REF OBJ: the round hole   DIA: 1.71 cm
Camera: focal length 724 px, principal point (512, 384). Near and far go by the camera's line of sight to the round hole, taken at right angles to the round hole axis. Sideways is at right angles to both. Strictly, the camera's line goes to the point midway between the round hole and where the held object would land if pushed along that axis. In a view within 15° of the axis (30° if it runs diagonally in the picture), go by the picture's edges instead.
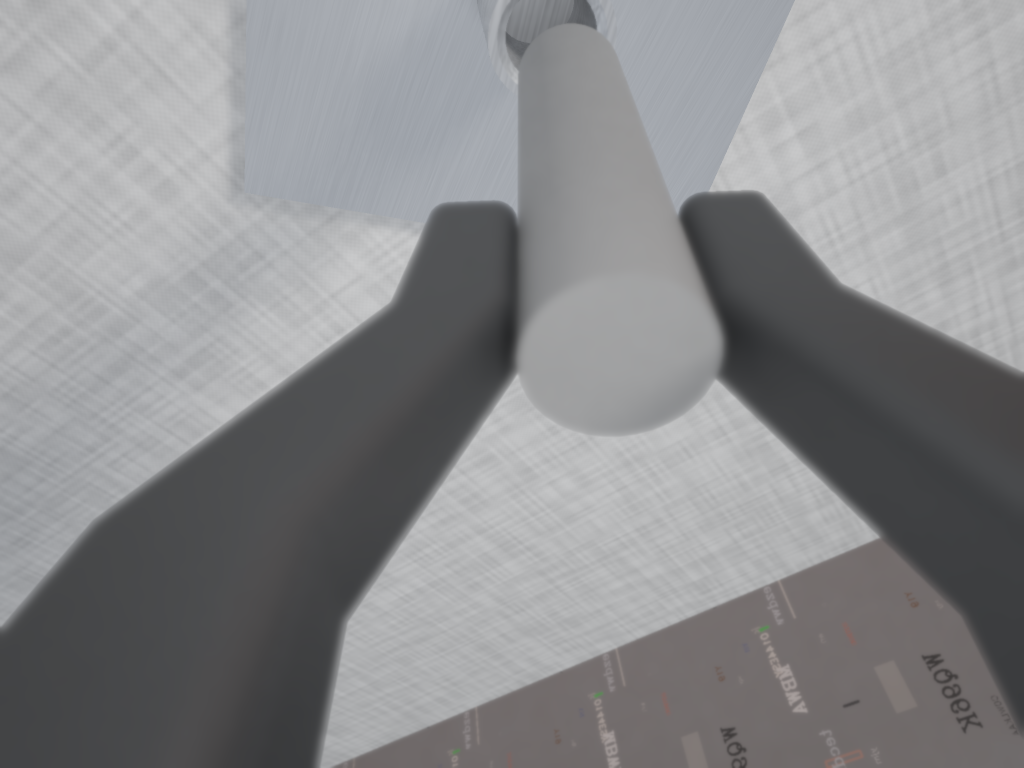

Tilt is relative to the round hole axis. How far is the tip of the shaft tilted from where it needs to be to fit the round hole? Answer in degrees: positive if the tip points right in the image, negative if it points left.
+4°
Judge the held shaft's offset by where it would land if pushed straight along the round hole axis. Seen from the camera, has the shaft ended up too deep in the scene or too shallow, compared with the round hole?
Too deep
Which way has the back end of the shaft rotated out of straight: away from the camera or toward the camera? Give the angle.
Toward the camera, 5°
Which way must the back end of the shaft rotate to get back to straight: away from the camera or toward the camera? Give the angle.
Away from the camera, 5°
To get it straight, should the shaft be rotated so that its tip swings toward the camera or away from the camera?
Toward the camera
